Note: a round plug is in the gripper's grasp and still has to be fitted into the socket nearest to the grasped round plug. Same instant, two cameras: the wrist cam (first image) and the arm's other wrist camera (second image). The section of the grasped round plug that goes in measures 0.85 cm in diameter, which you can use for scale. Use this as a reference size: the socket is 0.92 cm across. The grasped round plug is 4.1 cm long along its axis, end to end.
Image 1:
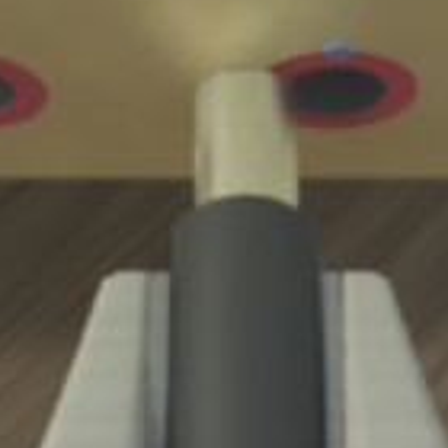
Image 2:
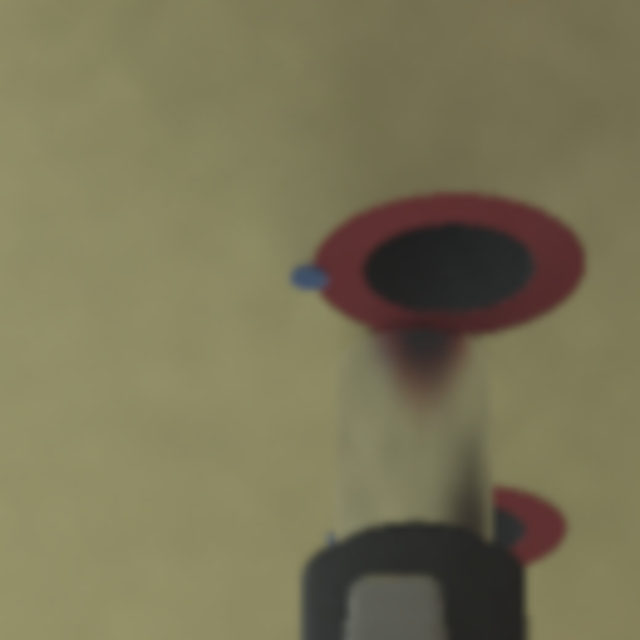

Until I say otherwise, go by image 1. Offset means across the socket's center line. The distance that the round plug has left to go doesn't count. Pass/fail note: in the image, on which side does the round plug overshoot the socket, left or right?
Left
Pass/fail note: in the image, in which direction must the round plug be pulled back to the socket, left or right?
Right
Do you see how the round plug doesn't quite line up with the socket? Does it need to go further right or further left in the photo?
It needs to go further right.
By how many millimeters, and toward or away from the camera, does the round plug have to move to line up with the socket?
2.3 mm away from the camera.
